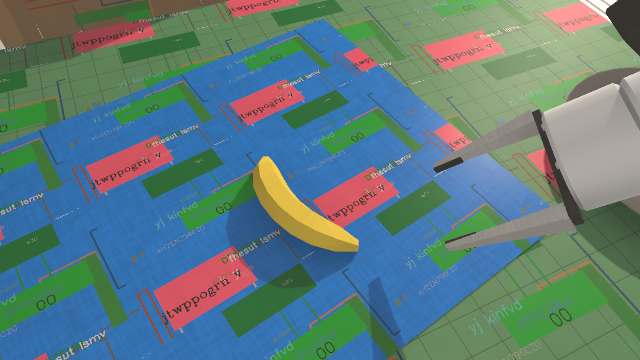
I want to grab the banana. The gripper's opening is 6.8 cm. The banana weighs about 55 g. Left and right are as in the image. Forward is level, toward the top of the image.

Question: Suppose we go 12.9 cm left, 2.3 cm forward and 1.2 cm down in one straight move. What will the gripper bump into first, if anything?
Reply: Nothing
